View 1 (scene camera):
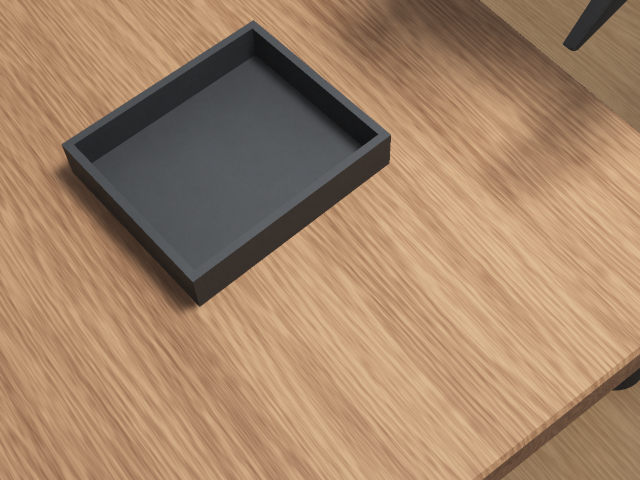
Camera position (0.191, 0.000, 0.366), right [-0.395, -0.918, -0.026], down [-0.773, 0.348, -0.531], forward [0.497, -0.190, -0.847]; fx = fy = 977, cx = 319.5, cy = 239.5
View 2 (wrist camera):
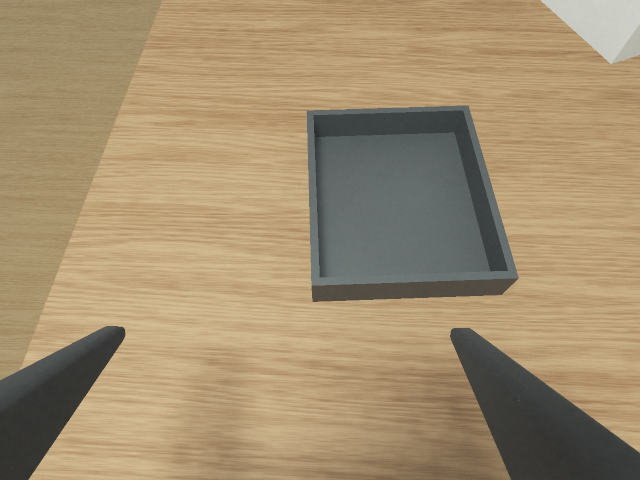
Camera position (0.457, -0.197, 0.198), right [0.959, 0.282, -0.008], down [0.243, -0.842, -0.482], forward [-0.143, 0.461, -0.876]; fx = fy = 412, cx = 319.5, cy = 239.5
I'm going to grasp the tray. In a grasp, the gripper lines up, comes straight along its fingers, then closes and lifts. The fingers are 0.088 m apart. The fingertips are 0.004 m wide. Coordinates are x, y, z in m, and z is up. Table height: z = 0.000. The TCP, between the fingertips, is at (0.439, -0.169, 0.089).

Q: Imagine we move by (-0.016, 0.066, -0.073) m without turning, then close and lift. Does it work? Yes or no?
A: Yes

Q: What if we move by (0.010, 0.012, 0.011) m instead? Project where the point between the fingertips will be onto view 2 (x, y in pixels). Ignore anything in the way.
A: (335, 287)

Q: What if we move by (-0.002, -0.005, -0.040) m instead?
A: (287, 377)

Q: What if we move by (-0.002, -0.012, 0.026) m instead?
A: (248, 352)

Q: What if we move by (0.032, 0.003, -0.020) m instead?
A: (396, 371)

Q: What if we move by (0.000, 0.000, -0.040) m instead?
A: (295, 365)

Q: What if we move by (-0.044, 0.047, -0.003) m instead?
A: (208, 170)
